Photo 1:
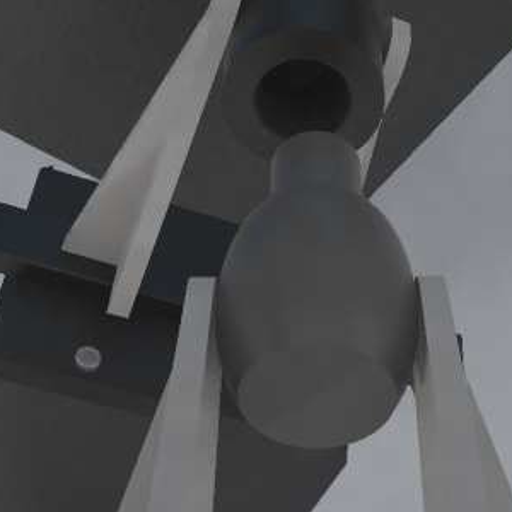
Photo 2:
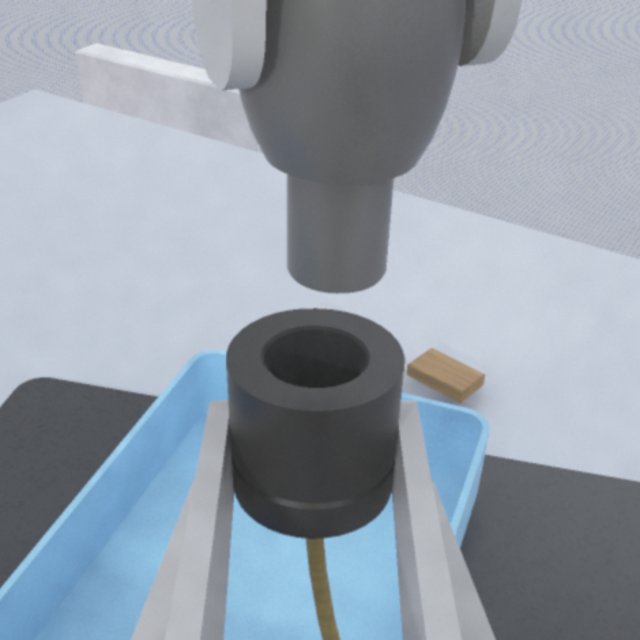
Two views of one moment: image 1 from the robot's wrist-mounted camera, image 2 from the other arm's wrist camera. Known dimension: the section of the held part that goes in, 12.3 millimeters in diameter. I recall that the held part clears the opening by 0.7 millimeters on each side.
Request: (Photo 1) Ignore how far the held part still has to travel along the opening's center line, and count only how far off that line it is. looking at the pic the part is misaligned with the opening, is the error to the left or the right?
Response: to the right
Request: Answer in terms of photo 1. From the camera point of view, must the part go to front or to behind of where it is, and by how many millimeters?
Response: To front, 1.5 mm
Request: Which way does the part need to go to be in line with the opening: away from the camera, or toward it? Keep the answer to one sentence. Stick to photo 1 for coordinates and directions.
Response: It needs to go toward the camera.
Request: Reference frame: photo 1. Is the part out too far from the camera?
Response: Yes
